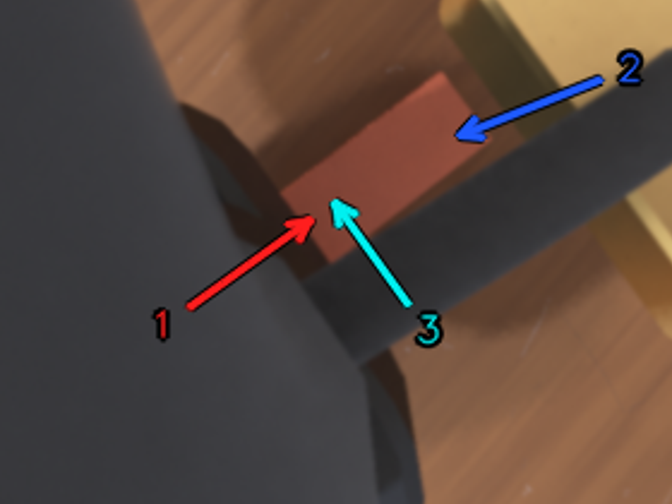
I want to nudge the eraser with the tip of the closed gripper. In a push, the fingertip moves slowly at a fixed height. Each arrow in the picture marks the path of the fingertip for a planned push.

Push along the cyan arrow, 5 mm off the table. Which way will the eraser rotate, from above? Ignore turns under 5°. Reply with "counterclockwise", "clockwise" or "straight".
clockwise

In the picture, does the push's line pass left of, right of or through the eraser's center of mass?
Left of it

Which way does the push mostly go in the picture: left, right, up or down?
up
